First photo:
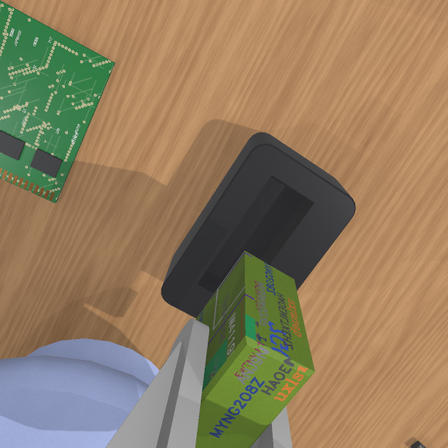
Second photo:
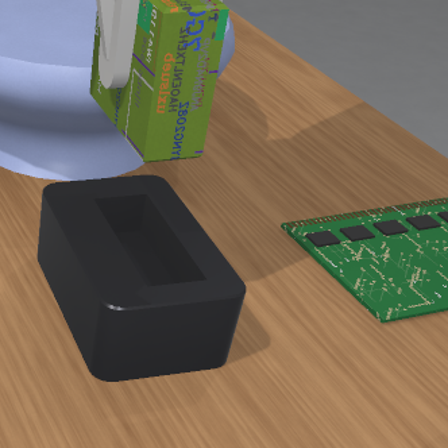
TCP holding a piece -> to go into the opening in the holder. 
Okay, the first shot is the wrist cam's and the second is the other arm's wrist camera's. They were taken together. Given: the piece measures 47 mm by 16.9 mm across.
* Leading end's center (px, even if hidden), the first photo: [225, 323]
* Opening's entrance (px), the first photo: [254, 244]
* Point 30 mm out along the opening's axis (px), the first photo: [257, 285]
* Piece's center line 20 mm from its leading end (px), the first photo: [222, 368]
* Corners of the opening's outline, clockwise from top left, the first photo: [271, 175], [314, 202], [238, 307], [197, 284]
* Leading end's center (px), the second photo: [141, 125]
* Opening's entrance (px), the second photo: [146, 236]
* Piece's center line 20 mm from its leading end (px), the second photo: [150, 56]
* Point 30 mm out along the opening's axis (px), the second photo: [163, 143]
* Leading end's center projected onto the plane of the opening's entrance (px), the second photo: [128, 208]
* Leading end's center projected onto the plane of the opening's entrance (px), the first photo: [228, 280]
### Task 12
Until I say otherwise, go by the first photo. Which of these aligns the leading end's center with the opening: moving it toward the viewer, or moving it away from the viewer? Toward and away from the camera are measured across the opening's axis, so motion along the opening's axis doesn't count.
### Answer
Toward
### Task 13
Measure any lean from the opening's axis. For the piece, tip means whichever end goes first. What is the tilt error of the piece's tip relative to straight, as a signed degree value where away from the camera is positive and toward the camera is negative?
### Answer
-2°
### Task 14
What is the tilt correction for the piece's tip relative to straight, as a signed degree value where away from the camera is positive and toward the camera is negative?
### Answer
+2°
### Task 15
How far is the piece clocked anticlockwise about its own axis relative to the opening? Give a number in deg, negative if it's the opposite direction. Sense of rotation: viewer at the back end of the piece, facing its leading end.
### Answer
0
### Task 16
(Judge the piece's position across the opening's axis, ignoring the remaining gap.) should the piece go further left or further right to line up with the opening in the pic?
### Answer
further right
